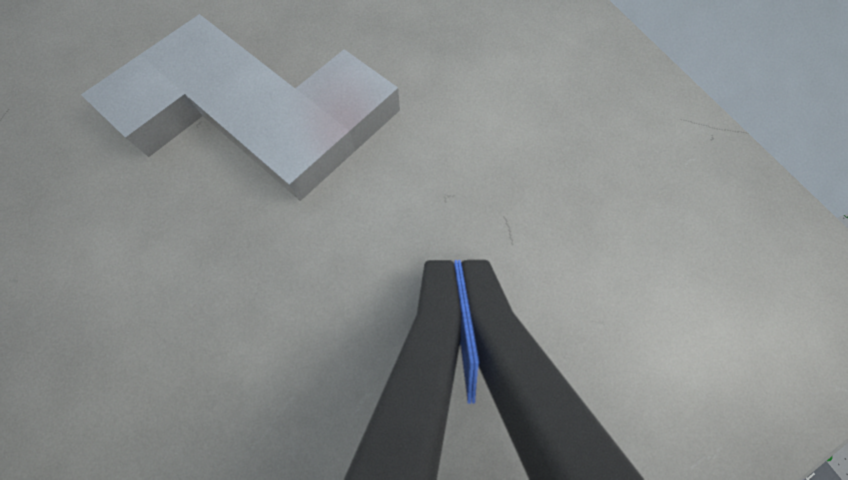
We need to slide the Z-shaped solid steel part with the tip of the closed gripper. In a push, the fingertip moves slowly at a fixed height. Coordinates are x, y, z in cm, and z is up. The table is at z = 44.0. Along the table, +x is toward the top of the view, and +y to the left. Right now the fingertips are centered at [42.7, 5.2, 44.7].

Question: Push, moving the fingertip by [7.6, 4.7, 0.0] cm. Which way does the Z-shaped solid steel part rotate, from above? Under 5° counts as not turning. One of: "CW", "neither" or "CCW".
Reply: CCW

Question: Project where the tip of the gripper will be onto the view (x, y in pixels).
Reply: [320, 75]

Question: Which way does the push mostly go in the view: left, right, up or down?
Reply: up

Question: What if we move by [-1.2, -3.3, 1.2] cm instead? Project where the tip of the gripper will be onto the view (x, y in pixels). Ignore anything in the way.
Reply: [588, 310]

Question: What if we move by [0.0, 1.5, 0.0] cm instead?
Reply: [407, 277]
